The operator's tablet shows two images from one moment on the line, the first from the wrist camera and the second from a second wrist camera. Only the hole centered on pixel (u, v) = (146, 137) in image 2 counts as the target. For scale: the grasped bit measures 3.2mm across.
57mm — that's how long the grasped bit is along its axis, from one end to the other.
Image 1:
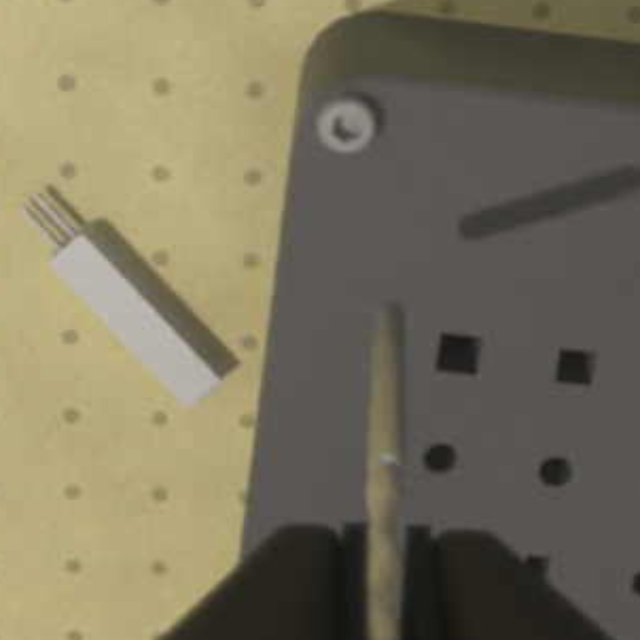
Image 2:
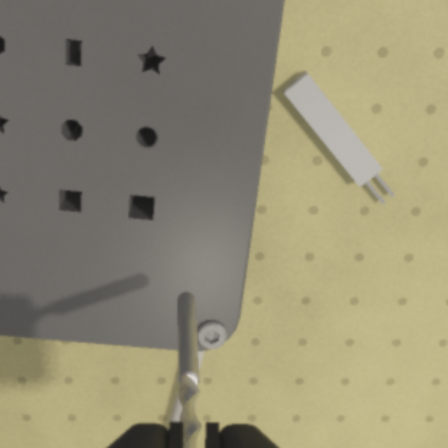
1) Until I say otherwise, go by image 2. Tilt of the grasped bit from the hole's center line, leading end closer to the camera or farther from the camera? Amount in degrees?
farther, 1 degree

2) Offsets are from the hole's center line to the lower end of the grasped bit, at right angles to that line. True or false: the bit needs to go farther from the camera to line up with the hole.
False

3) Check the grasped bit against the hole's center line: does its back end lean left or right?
right

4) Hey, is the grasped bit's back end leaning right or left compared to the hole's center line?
right
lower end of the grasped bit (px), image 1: [390, 314]
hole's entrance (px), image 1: [441, 459]
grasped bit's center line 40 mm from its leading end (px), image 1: [383, 596]
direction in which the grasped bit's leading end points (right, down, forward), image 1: [0.02, -0.27, 0.96]
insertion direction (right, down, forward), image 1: [-0.02, -0.26, 0.96]
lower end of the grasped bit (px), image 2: [186, 298]
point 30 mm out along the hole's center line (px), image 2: [131, 196]
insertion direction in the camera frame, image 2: [-0.02, -0.43, 0.90]
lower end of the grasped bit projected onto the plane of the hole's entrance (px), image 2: [187, 265]
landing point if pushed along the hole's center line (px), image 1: [386, 252]

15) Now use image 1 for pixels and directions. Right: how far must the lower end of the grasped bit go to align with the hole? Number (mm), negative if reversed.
+4.2
